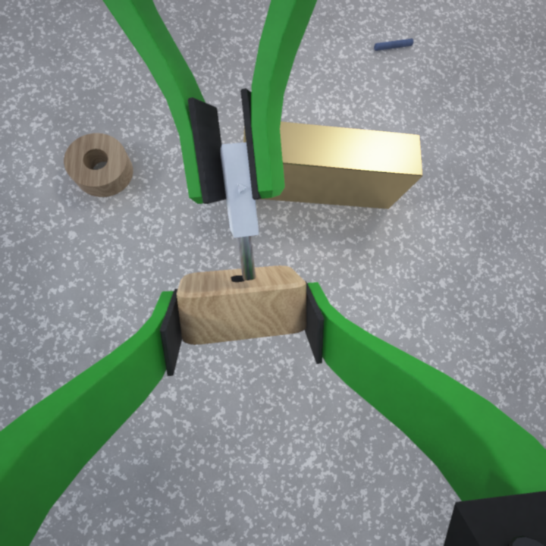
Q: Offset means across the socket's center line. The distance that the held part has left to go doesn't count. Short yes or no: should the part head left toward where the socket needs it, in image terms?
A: Yes
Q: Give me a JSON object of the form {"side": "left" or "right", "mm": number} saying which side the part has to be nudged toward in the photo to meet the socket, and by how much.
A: {"side": "left", "mm": 3}
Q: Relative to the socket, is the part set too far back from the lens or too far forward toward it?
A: Too far forward toward the lens, 9 mm.
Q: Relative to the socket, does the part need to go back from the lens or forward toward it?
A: Back from the lens, 9 mm.
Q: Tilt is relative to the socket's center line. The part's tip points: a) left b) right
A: b
